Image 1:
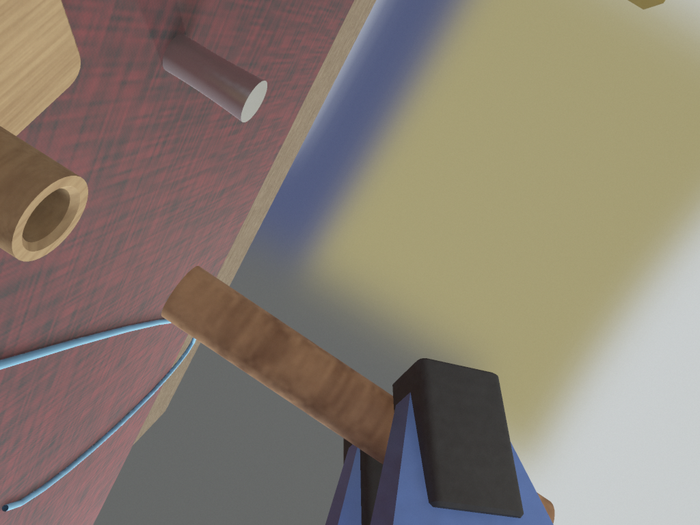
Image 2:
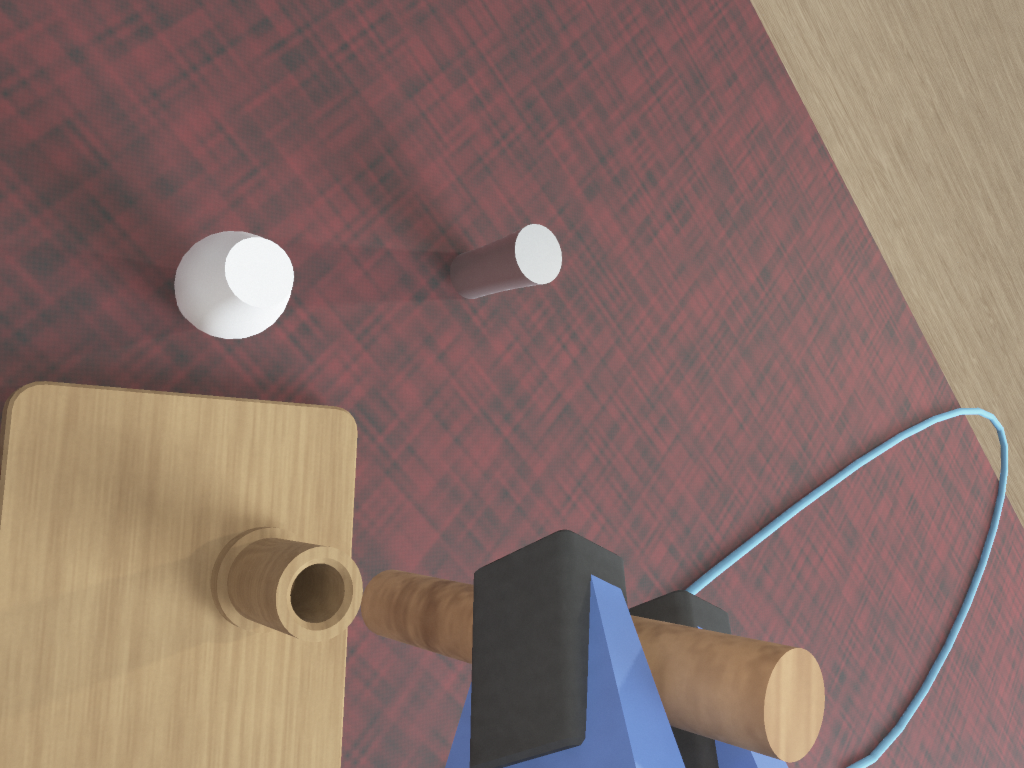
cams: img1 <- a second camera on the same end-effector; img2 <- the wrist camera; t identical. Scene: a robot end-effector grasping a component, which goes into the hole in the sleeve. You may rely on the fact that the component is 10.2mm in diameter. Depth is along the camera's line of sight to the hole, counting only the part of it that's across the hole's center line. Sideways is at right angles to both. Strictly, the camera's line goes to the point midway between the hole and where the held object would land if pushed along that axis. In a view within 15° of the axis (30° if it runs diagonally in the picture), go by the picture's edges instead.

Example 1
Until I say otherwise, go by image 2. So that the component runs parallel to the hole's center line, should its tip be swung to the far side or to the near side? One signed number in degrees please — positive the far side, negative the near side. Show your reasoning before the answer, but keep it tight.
Tip at (389, 602)
50 mm back along its center line: (629, 662)
If it were straight, that would be at (615, 659)
The difference has a component of 15.0 px to the far side
At about 6.44 px/mm, that's 15.0 / 6.44 = 2.3 mm
Its tail end leans asin(2.3 / 50) = 3° that way, so its tip points to the near side
Answer: 3

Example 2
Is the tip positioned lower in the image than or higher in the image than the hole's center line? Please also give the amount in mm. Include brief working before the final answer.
Tip at (389, 602), hole at (320, 593)
Gap along the axis ≈ 24.4 mm
Pushed straight in, it lands at (321, 585)
Its miss has a component of 8.1 px toward the top of the picture
Scale that way ≈ 5.85 px/mm
Offset = 8.1 / 5.85 = 1.4 mm
Answer: 1.4 mm higher
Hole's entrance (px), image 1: (52, 219)
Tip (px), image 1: (180, 291)
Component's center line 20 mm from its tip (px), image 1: (281, 358)
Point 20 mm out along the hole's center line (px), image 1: (153, 283)
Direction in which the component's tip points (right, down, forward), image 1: [-0.83, -0.56, 0.00]
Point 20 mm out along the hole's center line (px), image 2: (374, 608)
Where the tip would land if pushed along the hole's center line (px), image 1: (58, 213)

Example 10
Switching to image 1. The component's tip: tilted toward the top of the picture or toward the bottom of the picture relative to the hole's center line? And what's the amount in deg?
1° up
